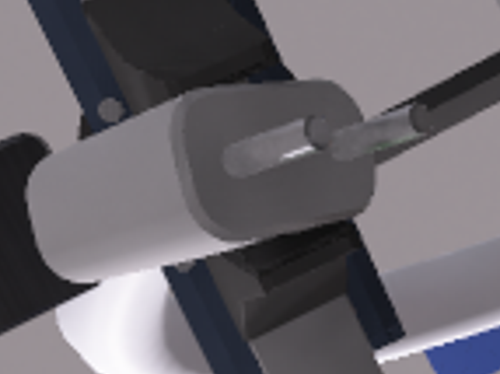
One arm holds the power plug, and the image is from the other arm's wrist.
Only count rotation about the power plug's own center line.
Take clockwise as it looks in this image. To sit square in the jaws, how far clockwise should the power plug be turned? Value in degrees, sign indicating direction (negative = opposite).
-15
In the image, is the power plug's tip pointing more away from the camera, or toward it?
toward
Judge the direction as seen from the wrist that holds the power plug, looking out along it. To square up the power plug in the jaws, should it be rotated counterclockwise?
no
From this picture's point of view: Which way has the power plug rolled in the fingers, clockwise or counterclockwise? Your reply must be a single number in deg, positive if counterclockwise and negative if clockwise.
-15
